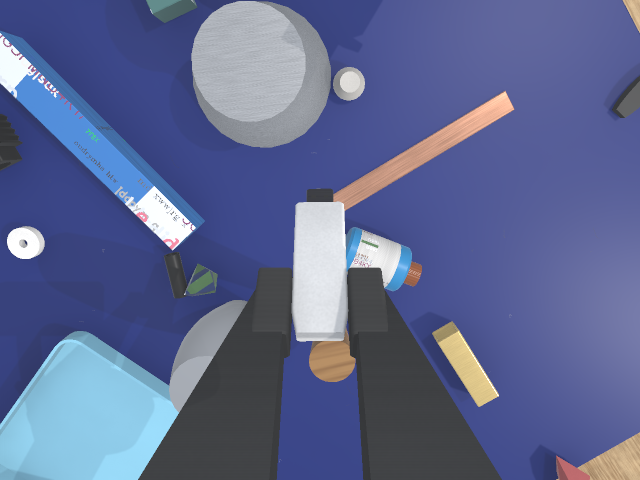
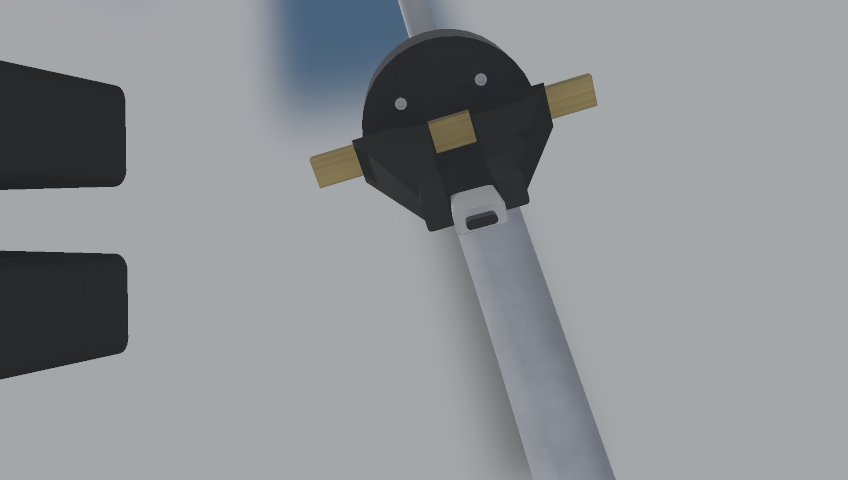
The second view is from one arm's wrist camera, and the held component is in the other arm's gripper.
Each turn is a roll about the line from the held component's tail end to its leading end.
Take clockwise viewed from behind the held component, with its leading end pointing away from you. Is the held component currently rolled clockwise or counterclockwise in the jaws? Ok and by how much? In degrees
1 degree counterclockwise
